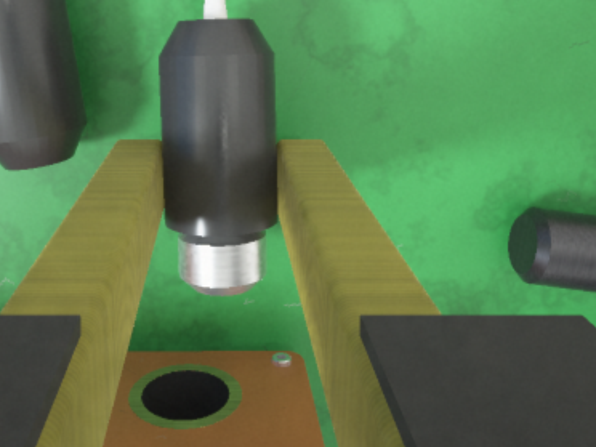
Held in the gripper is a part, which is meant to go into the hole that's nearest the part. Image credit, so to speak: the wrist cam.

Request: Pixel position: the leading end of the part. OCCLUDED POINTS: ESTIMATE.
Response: x=223, y=284
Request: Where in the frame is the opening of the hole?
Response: x=185, y=394
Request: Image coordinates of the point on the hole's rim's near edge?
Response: x=184, y=421
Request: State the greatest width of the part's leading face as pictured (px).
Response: 61 px
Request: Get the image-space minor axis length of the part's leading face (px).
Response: 21 px
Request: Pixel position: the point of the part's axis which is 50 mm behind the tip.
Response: x=216, y=49
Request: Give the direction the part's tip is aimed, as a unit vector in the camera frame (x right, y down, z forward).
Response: [0.03, 0.99, 0.10]
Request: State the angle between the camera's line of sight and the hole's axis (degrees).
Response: 58 deg
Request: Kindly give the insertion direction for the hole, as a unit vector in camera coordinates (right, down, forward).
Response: [0.01, 0.99, 0.16]
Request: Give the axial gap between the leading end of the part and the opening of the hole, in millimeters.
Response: 25.4 mm
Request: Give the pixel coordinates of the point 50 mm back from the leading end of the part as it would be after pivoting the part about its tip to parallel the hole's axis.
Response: x=221, y=49
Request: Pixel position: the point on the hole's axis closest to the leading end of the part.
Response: x=183, y=284
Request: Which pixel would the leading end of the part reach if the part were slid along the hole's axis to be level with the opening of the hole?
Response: x=224, y=394
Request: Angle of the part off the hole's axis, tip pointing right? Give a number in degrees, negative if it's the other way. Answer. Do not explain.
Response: 1
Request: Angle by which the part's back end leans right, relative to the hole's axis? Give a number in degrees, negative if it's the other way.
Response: -1
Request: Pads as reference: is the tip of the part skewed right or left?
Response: right
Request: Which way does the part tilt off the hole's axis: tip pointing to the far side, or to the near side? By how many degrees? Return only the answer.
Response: near side, 4 deg
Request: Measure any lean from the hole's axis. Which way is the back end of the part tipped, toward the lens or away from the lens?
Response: Away from the lens
